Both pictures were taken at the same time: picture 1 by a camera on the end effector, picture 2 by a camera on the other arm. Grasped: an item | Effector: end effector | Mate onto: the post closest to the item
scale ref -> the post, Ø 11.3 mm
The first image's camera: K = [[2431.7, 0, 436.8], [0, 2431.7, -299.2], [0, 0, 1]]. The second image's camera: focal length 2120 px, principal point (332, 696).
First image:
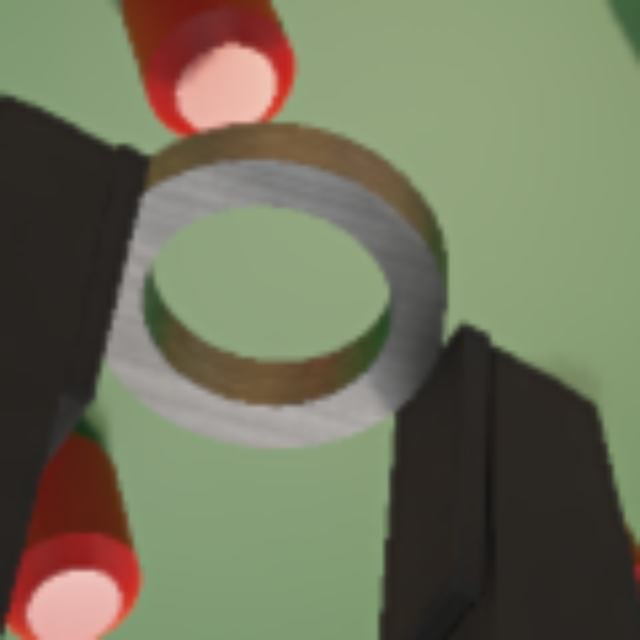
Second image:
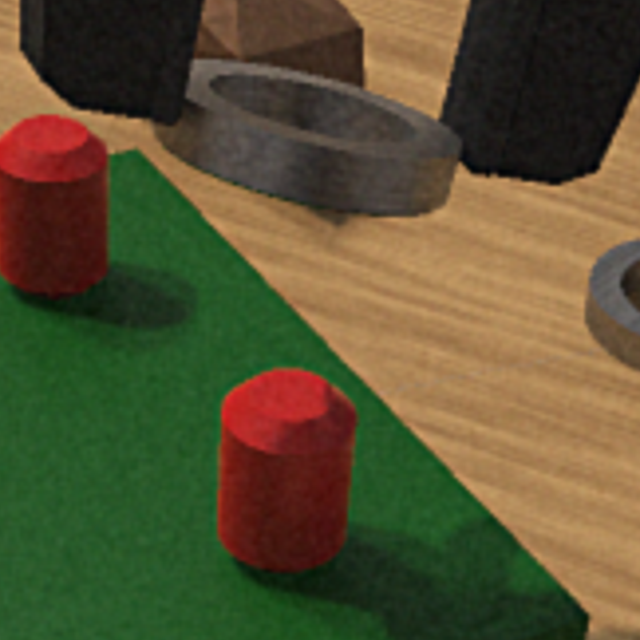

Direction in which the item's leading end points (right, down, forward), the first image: [0.03, -0.43, 0.90]
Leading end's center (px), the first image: (273, 264)
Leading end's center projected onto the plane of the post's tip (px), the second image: (285, 383)
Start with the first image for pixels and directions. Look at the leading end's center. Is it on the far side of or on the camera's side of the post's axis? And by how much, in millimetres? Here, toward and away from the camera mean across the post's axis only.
Far side, 1.1 mm
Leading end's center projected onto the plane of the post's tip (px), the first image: (215, 107)
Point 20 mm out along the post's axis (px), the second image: (306, 179)
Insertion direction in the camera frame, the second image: [-0.07, 0.72, 0.69]
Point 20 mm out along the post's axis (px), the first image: (284, 242)
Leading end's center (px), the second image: (300, 165)
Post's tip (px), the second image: (291, 394)
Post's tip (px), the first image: (226, 89)
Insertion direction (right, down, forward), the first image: [-0.27, -0.36, 0.89]
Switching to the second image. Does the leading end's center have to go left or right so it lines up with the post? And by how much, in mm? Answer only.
Right, 0.5 mm
